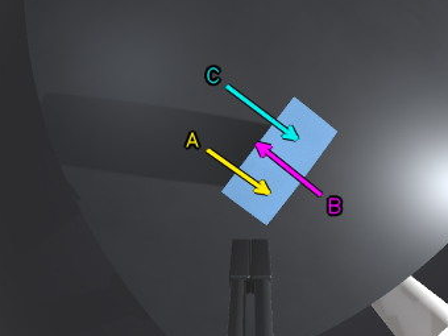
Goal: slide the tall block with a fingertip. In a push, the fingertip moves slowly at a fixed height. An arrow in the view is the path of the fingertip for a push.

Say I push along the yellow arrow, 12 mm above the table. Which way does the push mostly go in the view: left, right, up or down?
right

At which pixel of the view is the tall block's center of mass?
(270, 158)

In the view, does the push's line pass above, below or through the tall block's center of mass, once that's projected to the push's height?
Below it

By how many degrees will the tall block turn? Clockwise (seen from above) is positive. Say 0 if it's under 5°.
-61
